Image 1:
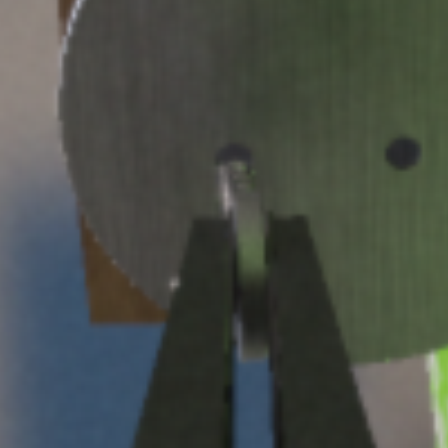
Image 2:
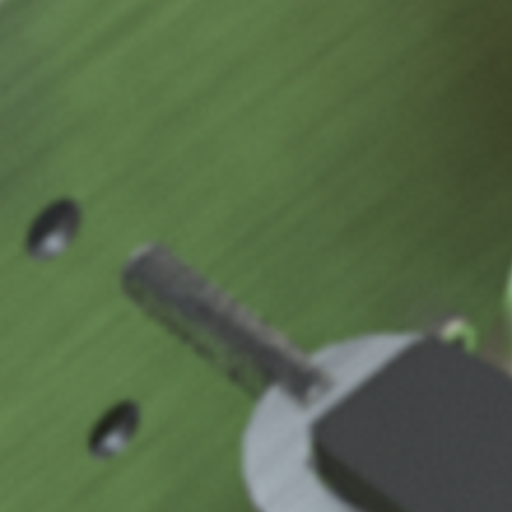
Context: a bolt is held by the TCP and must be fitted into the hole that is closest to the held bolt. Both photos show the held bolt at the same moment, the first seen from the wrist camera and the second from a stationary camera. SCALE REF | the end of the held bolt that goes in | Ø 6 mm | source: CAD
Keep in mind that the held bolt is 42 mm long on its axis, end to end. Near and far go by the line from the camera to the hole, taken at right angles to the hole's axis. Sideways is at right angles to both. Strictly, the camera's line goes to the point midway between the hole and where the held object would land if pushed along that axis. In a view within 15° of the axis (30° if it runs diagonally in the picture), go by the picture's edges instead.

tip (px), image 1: x=234, y=175
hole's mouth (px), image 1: x=233, y=160
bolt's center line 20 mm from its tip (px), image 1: x=243, y=238
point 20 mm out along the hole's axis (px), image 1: x=234, y=219
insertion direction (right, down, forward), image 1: [-0.07, -0.33, 0.94]
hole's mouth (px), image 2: x=53, y=229
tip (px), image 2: x=141, y=269
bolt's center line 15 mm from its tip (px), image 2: x=263, y=362
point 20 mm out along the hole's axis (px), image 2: x=211, y=344
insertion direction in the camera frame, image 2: [-0.77, -0.49, 0.41]
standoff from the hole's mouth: 0.92 cm
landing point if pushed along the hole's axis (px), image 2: x=70, y=216
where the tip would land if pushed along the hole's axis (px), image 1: x=233, y=150
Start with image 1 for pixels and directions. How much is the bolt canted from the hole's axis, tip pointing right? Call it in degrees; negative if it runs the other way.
-3.4
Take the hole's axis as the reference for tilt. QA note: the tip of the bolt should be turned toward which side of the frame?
Right
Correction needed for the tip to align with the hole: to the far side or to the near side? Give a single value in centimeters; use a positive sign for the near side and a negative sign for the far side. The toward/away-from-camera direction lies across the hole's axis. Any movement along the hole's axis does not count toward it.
-0.19
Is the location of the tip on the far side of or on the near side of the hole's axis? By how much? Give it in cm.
0.19 cm to the near side
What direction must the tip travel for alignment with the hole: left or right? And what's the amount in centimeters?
0.00 cm
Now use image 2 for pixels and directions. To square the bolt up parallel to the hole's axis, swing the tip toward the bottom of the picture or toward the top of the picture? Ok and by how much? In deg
1.3° down
